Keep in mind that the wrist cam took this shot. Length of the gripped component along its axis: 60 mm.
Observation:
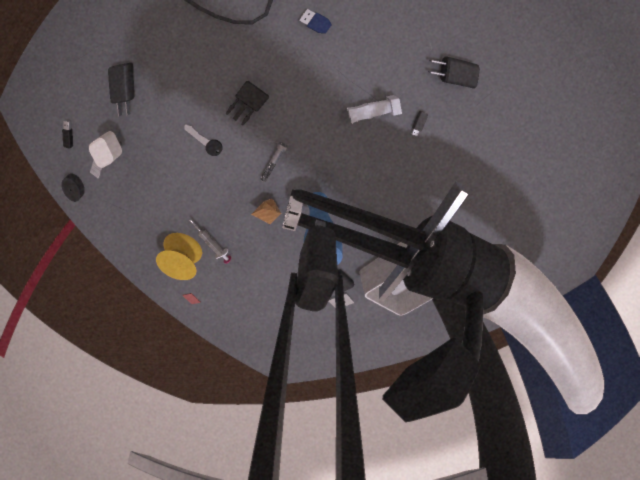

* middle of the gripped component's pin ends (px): x=317, y=229
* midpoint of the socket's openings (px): x=291, y=220
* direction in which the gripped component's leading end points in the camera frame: [0.01, -0.58, 0.82]
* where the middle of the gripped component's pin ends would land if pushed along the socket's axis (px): x=317, y=228
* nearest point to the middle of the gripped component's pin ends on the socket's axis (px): x=291, y=221

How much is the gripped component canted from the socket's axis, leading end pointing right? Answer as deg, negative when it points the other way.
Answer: -1

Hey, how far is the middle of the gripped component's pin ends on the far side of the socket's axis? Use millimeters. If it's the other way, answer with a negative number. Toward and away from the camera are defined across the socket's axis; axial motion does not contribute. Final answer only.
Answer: 3.6

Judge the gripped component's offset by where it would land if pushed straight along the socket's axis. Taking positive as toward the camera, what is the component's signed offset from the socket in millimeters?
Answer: -3.6 mm

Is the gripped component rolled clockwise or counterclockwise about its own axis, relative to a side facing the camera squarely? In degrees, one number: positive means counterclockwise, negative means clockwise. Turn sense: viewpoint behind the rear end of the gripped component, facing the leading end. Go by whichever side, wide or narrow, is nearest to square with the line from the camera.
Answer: -16

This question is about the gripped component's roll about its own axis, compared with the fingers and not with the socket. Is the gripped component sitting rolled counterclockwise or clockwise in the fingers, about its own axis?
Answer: clockwise

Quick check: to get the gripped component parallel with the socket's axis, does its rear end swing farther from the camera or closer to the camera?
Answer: farther

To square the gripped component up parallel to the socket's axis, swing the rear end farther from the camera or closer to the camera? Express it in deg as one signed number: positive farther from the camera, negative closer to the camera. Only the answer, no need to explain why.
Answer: 7
